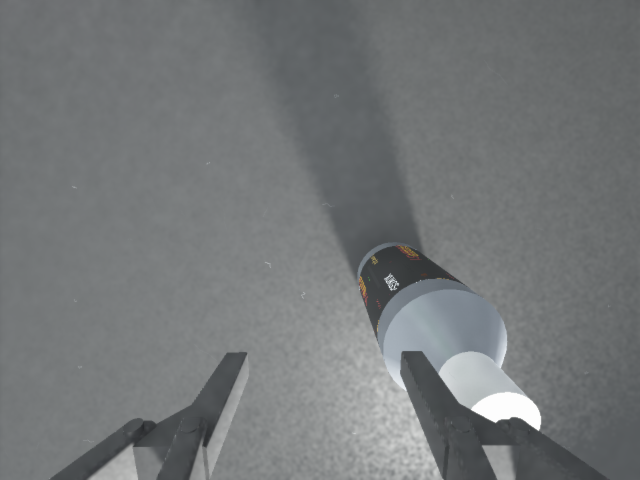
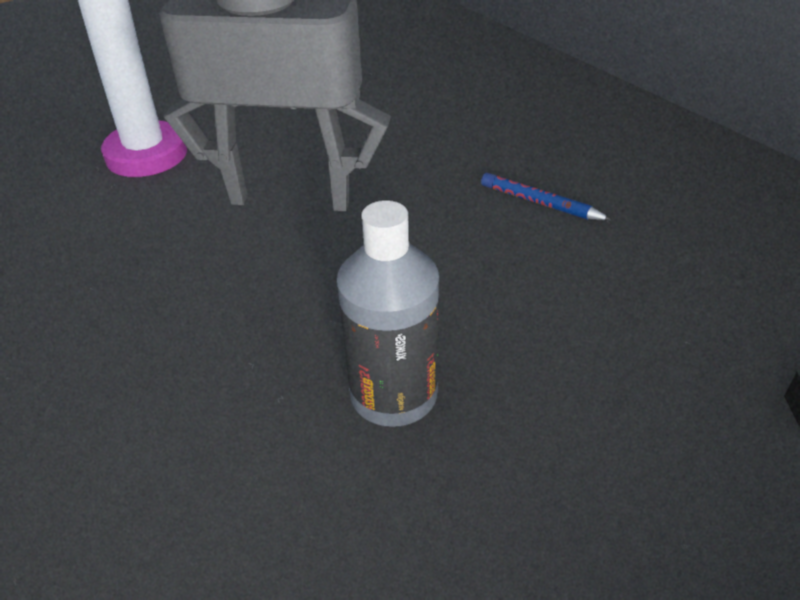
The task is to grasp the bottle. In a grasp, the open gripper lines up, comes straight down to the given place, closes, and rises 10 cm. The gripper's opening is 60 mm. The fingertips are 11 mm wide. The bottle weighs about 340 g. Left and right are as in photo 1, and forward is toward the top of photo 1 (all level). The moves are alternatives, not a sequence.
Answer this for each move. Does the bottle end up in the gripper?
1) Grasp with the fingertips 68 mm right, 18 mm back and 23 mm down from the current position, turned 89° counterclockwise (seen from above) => Yes.
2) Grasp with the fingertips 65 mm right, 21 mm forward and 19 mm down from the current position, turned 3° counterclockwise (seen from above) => No.
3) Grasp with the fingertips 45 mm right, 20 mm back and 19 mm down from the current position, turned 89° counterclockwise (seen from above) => No.
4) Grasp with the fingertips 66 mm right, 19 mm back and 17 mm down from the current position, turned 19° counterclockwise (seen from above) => Yes.
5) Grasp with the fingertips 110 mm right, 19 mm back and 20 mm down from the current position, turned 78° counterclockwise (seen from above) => No.
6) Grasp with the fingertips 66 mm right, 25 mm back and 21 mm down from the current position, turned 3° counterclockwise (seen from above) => Yes.
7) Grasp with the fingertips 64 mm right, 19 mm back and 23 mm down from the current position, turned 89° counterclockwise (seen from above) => Yes.
